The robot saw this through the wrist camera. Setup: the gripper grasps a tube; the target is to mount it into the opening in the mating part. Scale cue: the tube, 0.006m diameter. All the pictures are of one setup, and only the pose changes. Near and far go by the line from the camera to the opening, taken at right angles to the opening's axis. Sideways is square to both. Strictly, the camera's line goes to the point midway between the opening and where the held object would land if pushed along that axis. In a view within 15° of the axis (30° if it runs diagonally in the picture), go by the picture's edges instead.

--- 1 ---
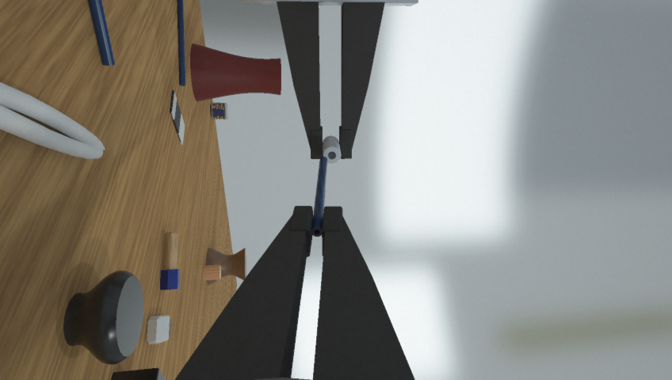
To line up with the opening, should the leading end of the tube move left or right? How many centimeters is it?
Right, 0.7 cm
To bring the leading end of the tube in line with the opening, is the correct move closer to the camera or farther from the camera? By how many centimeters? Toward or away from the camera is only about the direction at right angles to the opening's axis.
Closer, 0.2 cm
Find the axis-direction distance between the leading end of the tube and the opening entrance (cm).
0.3 cm

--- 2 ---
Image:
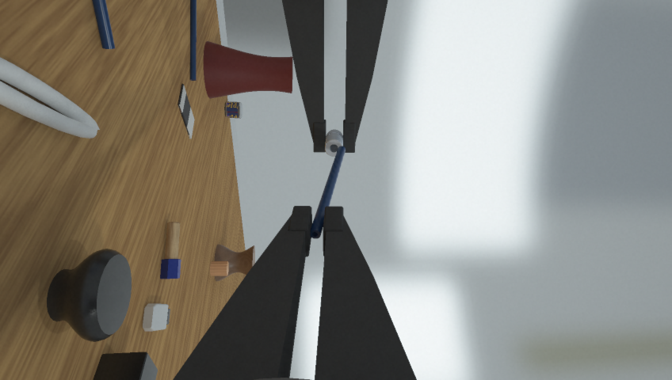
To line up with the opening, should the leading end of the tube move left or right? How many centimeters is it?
Left, 0.6 cm
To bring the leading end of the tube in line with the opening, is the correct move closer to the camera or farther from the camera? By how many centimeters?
0.0 cm
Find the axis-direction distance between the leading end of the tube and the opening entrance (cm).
0.3 cm

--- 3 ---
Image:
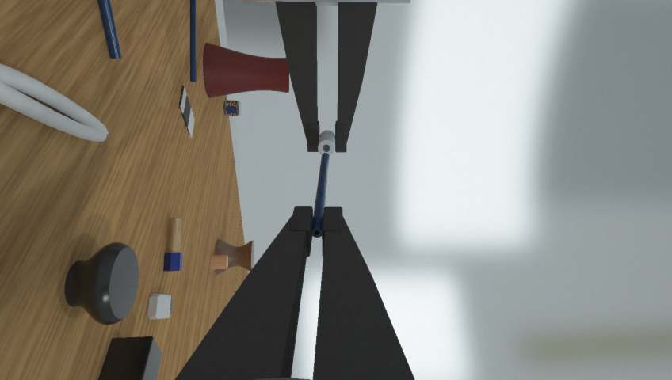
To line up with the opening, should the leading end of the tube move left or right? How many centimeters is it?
0.0 cm
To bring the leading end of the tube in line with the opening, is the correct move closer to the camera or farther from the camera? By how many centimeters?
0.0 cm
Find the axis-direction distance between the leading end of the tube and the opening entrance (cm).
1.9 cm

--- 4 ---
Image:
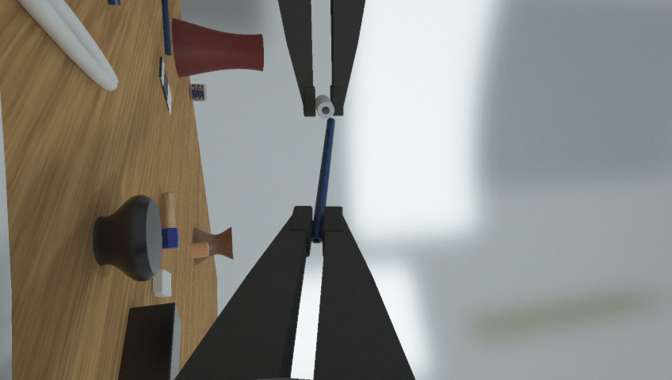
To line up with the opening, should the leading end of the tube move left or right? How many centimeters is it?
Left, 0.1 cm
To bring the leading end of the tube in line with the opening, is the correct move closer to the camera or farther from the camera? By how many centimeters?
Farther, 0.1 cm
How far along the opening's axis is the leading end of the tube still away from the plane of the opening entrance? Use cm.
Unclear from this far: probably 3.1 to 6.3 cm. A closer look would help.

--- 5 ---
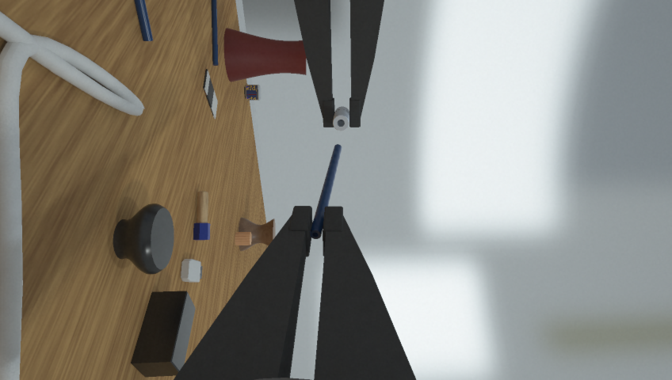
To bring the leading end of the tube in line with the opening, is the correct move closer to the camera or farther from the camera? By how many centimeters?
Closer, 0.5 cm
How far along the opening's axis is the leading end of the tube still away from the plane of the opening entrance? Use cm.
Unclear from this far: probably 4 to 7.4 cm. A closer look would help.

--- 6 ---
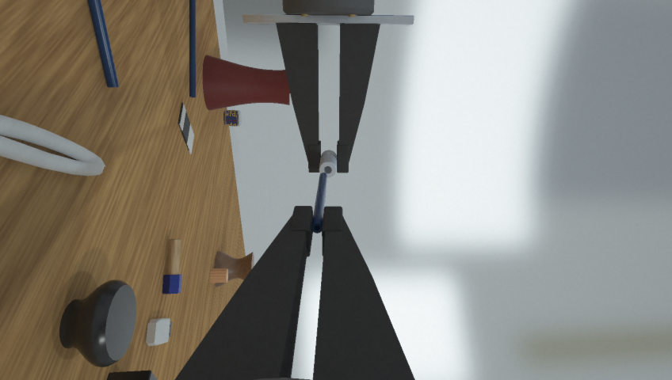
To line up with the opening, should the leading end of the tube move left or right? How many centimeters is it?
Right, 0.3 cm
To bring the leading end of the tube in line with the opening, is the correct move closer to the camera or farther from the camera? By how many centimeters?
Closer, 0.3 cm
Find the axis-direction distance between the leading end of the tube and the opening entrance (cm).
0.7 cm

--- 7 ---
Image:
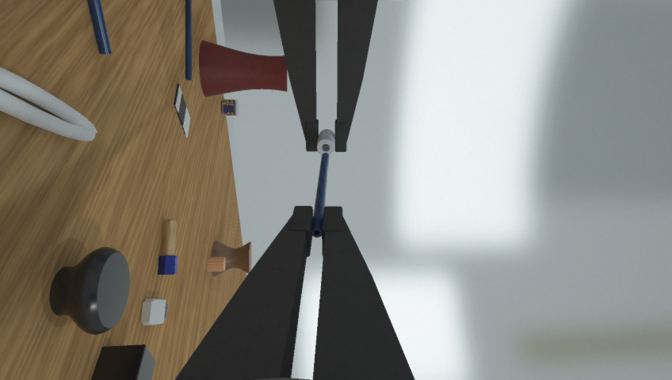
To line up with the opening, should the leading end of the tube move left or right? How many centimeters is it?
0.0 cm
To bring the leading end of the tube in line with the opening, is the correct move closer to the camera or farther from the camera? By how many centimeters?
Closer, 0.3 cm
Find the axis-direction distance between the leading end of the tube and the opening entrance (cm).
1.0 cm

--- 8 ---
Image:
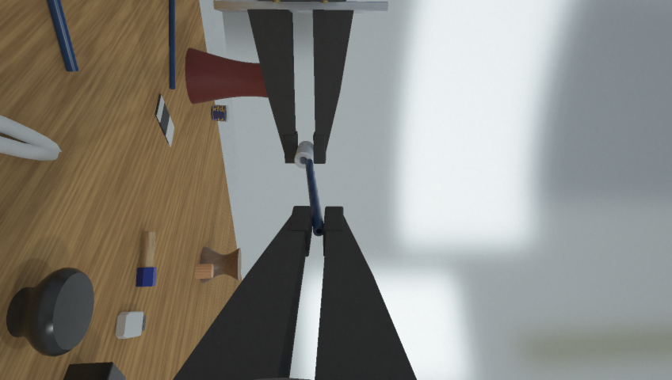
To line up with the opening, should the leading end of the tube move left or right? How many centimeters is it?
Left, 0.5 cm
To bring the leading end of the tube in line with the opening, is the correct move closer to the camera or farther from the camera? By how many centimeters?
Farther, 0.2 cm
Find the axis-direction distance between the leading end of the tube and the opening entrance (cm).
0.5 cm
